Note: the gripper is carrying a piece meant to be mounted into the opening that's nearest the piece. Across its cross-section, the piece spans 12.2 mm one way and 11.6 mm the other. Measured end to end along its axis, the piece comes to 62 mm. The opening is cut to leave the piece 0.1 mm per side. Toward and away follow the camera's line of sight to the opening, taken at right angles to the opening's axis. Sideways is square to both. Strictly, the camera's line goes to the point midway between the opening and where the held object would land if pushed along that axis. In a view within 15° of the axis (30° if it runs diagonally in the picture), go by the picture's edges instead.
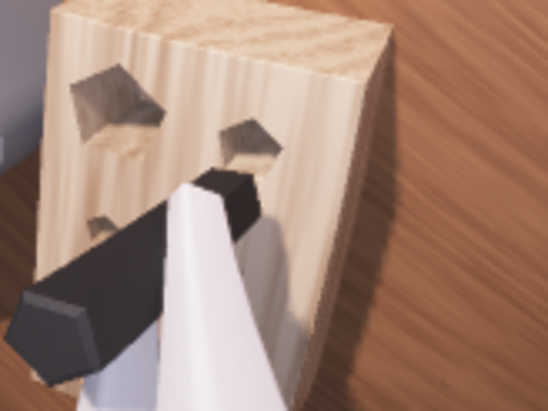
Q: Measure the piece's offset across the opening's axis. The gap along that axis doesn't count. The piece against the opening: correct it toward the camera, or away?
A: toward the camera
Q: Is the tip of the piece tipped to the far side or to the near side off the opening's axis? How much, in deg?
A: Far side, 10°
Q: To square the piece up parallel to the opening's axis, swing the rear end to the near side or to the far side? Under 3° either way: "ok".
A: Far side
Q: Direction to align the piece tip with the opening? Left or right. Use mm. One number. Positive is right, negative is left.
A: -2.7
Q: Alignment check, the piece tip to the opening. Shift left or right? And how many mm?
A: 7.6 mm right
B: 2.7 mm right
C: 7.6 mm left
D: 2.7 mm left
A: D
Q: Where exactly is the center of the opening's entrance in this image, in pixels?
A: (247, 150)
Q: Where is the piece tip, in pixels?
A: (231, 197)
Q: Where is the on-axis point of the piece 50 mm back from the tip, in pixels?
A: (99, 304)
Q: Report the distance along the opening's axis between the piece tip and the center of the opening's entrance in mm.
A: 12.4 mm
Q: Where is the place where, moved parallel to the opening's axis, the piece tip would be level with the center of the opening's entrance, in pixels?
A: (253, 167)
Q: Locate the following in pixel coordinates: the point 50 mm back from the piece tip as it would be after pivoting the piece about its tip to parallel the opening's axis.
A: (94, 367)
